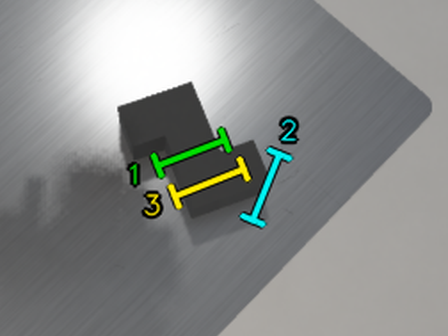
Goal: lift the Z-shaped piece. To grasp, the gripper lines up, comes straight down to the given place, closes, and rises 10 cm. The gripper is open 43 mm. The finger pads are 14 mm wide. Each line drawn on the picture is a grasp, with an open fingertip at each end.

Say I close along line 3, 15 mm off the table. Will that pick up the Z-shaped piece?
No.
